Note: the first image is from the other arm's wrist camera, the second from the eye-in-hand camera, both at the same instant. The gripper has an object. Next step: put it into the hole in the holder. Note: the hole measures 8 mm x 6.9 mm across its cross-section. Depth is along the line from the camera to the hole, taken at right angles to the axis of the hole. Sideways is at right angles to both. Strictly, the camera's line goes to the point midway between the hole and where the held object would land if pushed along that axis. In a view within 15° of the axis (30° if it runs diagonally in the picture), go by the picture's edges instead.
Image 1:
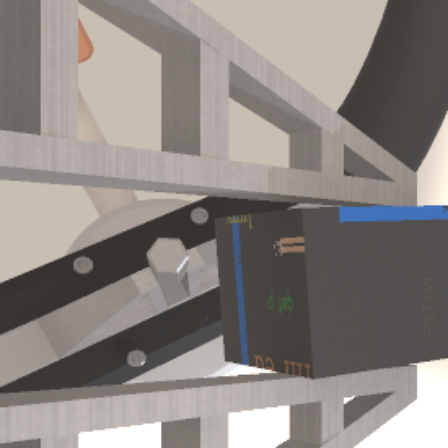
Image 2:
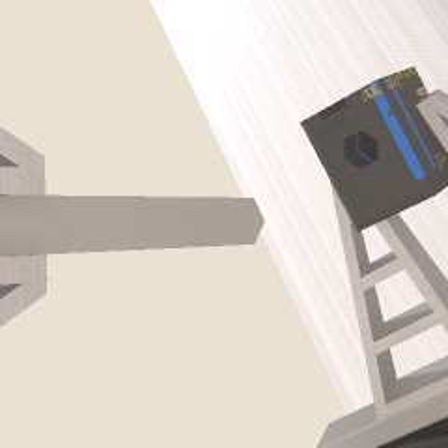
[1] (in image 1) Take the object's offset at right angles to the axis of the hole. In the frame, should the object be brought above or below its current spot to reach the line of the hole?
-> Below
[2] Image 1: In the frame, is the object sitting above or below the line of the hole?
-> Above
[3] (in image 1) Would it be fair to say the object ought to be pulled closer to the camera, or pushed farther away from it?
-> pushed
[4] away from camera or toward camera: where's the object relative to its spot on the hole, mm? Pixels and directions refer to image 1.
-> toward camera, 1.5 mm
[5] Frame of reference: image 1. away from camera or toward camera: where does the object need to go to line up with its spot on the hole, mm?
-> away from camera, 1.5 mm
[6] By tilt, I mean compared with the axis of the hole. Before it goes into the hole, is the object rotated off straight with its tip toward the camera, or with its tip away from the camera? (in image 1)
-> It's rotated with its tip toward the camera.
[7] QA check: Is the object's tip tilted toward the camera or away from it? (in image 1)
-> The tip is tilted 17° toward the camera.
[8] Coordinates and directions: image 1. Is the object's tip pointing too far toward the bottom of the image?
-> No
